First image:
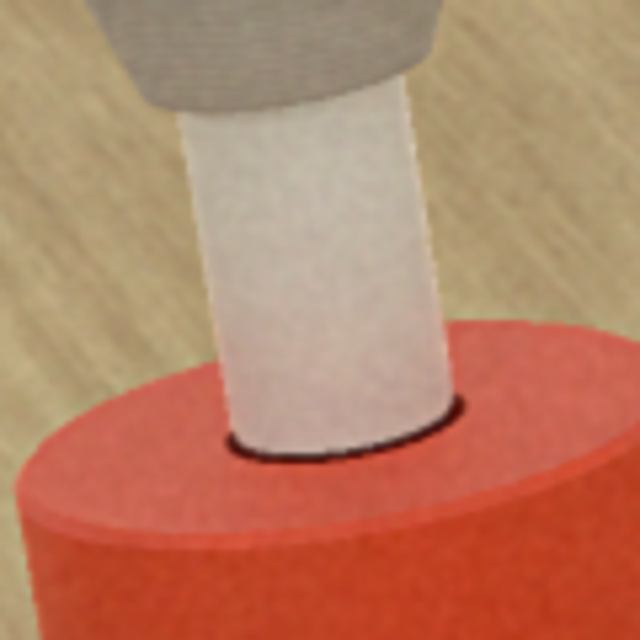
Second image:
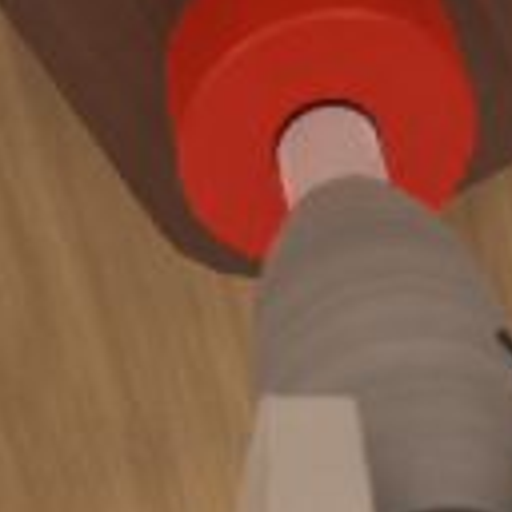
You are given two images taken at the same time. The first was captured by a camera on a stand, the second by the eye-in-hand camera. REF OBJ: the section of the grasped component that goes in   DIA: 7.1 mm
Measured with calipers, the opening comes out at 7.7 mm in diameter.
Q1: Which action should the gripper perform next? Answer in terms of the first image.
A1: It's lined up and straight, so push it straight in.
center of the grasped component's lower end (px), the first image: (343, 418)
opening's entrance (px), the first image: (345, 424)
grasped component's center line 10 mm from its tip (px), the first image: (293, 113)
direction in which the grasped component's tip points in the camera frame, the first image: [0.17, 0.91, 0.37]
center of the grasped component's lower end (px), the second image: (326, 148)
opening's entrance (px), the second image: (326, 145)
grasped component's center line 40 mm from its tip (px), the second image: (409, 479)
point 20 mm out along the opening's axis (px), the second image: (363, 297)
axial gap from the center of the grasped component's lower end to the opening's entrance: 0.0 cm
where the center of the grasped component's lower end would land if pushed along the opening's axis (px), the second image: (326, 147)
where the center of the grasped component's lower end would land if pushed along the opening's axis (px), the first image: (344, 423)
